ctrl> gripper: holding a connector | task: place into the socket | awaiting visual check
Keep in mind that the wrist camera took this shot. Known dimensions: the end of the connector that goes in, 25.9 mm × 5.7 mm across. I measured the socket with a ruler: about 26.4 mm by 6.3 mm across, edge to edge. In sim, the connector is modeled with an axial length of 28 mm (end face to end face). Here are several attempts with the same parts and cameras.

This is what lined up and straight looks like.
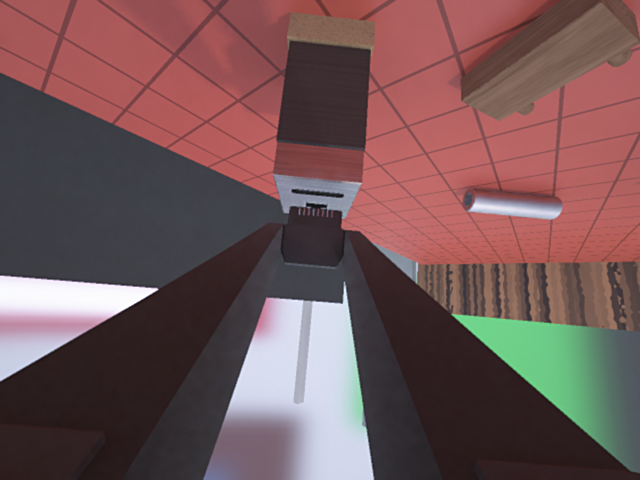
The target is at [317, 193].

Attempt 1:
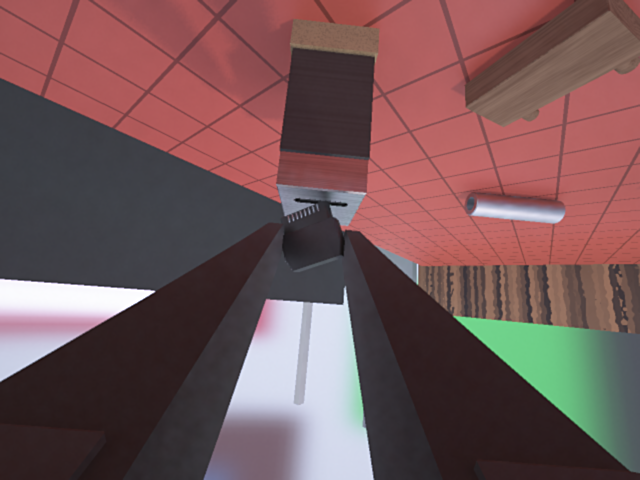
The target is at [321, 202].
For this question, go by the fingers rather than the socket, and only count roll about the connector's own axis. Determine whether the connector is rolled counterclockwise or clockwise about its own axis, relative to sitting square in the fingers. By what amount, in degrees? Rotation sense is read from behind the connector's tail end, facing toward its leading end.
Counterclockwise, 23.6°
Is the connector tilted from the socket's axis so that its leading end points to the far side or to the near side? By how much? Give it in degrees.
Far side, 4.6°
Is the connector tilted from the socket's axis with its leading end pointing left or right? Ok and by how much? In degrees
Left, 19.4°
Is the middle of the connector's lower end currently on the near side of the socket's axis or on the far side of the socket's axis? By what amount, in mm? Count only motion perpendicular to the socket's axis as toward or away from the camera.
Far side, 1.9 mm
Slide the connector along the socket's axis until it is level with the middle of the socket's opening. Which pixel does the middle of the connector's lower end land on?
[305, 202]
